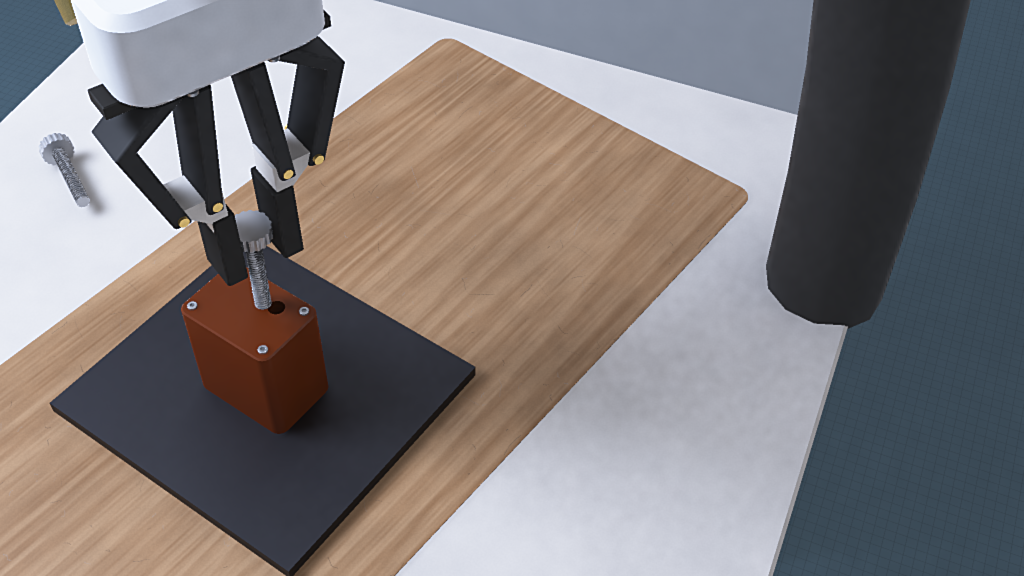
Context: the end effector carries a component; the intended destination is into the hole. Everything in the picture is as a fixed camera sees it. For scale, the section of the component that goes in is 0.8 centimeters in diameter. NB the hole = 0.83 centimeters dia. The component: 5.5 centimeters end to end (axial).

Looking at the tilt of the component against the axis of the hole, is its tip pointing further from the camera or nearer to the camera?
further

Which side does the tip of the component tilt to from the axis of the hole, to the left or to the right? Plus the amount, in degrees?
1 degree left

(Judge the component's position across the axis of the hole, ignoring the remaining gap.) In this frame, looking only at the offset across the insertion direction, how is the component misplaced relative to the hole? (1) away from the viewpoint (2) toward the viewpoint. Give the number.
1

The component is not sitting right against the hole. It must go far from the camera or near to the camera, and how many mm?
Near to the camera, by 4 mm.
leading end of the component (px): (263, 303)
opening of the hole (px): (276, 307)
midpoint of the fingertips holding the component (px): (255, 254)
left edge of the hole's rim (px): (267, 309)
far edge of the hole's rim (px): (275, 301)
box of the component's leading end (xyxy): [255, 297, 271, 310]
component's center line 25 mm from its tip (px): (257, 269)
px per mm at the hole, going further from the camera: 1.6
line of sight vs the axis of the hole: 41 degrees
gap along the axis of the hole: 0 mm
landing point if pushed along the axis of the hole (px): (263, 304)
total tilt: 2 degrees
